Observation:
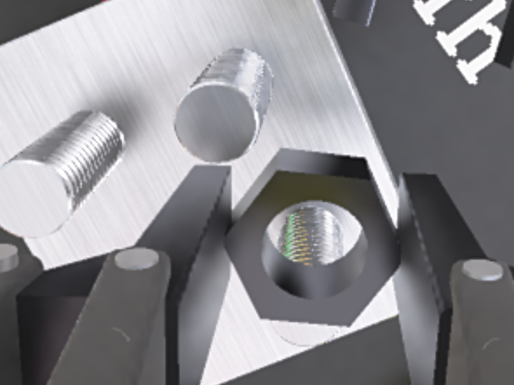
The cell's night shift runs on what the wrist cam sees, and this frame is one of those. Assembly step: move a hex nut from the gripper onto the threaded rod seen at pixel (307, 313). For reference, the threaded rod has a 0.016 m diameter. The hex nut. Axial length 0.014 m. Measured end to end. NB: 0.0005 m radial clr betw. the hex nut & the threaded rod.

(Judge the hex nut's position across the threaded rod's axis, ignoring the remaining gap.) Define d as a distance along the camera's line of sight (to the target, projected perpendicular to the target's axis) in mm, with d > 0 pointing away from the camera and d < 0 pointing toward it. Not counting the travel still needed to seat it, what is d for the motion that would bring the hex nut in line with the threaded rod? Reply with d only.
23

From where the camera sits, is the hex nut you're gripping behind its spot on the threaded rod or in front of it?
In front
